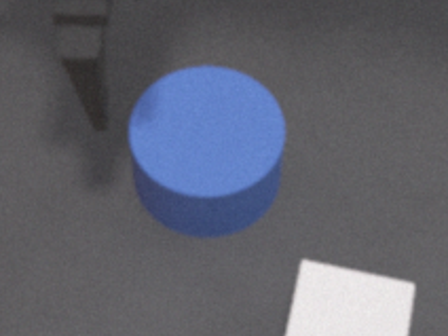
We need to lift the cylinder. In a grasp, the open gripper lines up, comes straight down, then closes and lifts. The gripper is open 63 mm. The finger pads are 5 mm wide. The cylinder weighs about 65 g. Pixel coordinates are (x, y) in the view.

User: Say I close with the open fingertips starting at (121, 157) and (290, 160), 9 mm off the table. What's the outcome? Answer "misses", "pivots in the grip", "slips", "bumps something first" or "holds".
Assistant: holds
